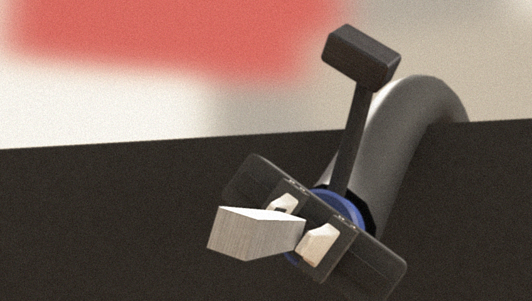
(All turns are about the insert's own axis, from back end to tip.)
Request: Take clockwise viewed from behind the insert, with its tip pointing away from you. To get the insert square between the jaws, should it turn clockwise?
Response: no
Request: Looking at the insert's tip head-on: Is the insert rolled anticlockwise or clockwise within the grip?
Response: anticlockwise
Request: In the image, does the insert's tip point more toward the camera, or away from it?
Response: toward
